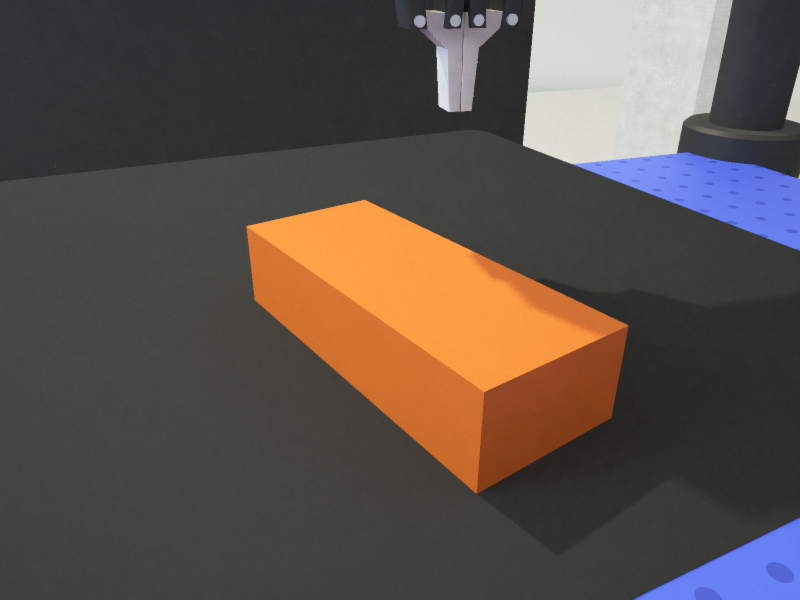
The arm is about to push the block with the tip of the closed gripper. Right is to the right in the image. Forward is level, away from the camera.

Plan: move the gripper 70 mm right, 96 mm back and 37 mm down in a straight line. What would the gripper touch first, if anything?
Nothing
